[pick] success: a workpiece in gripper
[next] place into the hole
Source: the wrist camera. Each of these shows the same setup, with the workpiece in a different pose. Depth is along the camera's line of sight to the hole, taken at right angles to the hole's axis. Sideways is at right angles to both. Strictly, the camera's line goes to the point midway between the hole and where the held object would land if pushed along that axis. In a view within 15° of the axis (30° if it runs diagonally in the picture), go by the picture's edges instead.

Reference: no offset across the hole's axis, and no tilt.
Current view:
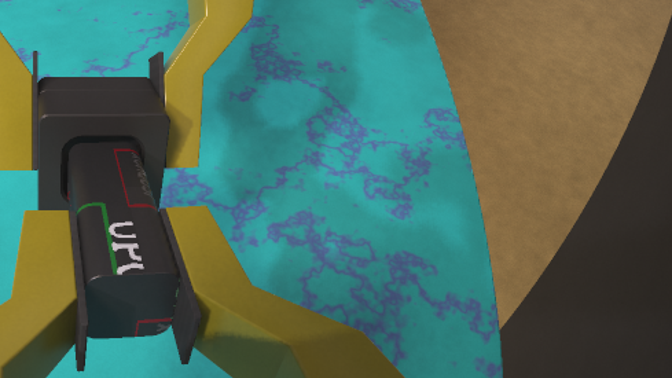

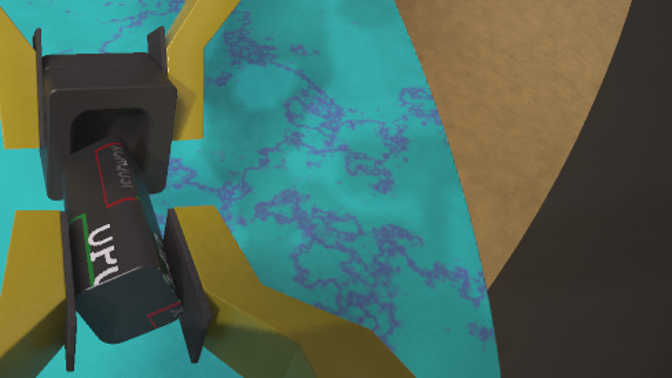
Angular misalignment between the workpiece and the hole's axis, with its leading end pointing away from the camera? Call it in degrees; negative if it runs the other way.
2

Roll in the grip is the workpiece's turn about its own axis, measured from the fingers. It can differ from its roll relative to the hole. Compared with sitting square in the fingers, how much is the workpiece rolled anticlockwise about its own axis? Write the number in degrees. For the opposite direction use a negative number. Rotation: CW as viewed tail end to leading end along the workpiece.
29

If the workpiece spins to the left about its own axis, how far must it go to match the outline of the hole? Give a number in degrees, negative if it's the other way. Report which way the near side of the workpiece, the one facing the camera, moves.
-29
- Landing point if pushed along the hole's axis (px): (100, 166)

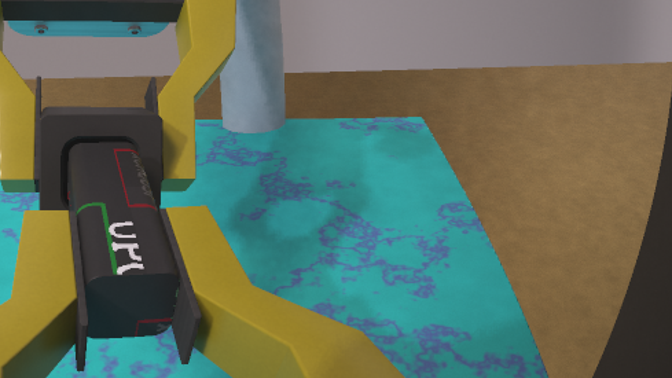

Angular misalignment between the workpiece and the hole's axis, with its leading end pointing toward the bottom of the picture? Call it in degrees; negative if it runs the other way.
-21

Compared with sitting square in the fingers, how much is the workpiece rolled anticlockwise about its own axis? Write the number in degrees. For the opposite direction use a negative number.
0

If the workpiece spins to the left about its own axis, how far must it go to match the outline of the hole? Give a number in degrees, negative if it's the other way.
0
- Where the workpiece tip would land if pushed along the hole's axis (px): (100, 168)

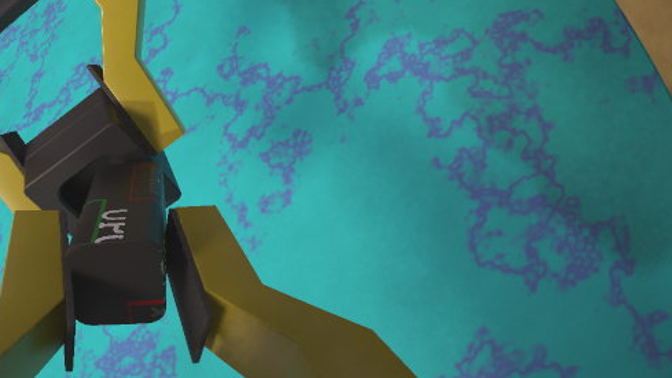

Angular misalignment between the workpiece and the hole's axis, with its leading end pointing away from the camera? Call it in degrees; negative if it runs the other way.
17

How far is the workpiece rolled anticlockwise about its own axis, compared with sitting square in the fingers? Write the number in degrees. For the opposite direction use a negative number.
8

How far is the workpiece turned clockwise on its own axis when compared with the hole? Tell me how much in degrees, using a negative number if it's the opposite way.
32
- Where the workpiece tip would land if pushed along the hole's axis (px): (126, 179)

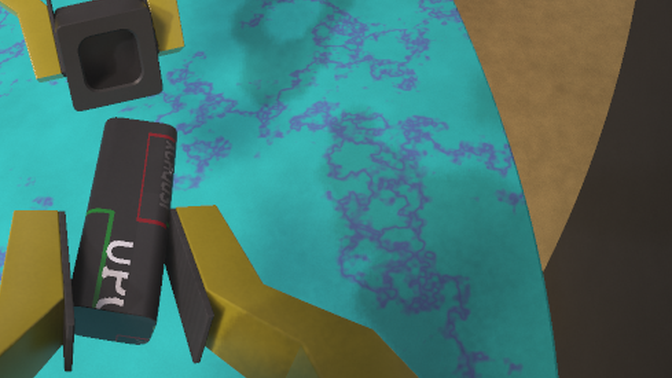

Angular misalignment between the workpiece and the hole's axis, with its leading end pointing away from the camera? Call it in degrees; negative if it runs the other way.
-17

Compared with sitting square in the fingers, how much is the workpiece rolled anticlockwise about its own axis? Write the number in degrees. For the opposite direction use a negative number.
3

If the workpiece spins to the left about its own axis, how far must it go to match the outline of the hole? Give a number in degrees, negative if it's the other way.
13
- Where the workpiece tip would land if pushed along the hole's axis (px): (109, 60)
